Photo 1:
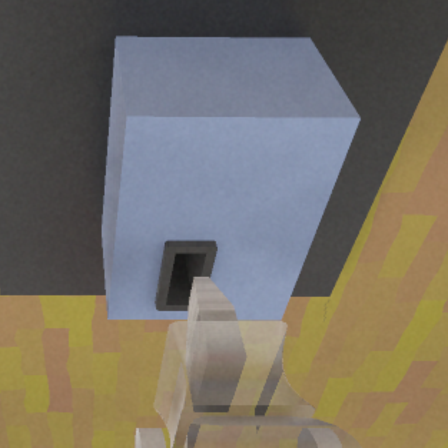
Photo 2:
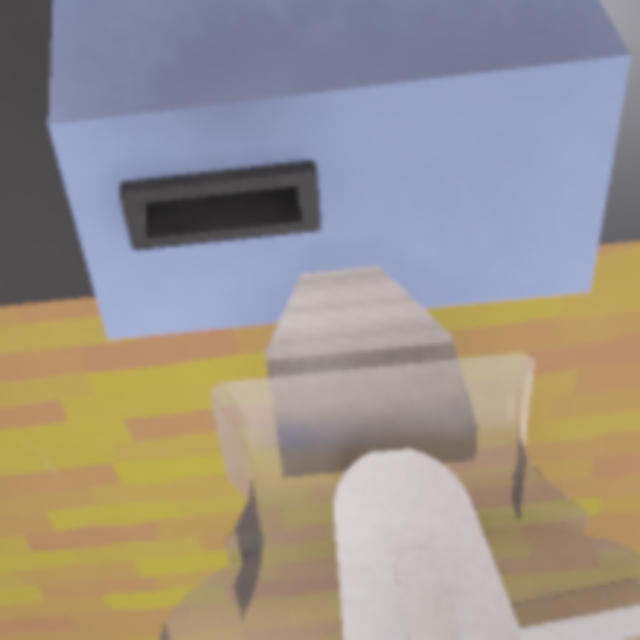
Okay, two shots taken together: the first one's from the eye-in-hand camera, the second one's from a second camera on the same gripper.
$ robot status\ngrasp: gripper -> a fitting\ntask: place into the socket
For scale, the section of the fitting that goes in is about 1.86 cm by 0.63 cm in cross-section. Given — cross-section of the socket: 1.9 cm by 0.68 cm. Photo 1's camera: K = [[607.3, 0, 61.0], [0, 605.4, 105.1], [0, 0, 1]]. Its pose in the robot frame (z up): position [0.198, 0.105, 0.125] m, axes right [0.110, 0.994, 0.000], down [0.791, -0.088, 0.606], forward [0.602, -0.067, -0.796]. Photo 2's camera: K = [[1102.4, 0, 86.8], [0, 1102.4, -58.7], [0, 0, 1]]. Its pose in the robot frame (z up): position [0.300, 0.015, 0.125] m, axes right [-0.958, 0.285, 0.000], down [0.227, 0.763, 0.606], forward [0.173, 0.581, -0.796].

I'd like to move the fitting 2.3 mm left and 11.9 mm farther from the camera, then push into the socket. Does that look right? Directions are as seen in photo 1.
Yes. It's already straight, so go ahead.
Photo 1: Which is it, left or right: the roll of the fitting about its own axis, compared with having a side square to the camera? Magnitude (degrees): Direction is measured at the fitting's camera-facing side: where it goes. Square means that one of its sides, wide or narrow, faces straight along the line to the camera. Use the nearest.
15° right
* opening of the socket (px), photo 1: (185, 280)
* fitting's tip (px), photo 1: (198, 289)
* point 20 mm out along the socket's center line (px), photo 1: (201, 363)
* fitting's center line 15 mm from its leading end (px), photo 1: (213, 360)
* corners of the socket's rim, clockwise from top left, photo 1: (175, 253), (206, 253), (194, 305), (165, 305)
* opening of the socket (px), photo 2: (221, 212)
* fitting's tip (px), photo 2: (340, 278)
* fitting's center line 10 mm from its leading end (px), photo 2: (357, 360)
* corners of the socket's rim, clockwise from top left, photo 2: (139, 203), (300, 185), (303, 221), (147, 238)
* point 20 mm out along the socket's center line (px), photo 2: (240, 364)
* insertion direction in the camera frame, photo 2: [0.00, -0.61, 0.80]
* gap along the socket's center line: 11.2 mm
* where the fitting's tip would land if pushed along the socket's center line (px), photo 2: (322, 197)
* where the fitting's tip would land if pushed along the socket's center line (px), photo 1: (189, 245)
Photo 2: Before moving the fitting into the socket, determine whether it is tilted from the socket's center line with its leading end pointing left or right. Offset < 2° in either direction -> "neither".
neither
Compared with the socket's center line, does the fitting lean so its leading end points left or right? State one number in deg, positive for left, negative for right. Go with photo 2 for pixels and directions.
0
